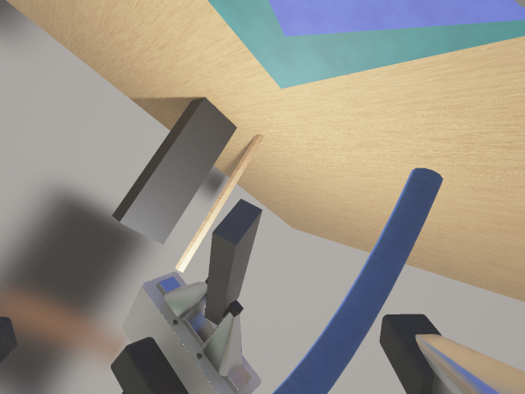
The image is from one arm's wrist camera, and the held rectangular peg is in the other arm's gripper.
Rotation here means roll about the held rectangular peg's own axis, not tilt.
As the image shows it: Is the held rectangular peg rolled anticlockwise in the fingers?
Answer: Yes
